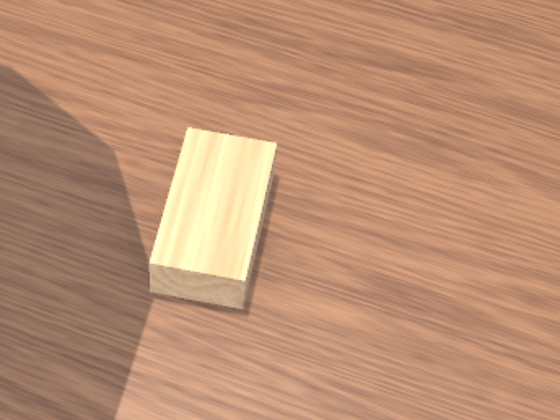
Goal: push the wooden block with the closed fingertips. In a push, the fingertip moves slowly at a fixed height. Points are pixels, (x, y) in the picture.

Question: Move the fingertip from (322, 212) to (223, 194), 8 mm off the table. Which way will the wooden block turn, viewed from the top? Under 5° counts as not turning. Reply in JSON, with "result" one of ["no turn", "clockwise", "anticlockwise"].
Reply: {"result": "anticlockwise"}

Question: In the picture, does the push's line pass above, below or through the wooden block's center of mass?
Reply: Above it

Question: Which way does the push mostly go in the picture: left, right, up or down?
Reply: left
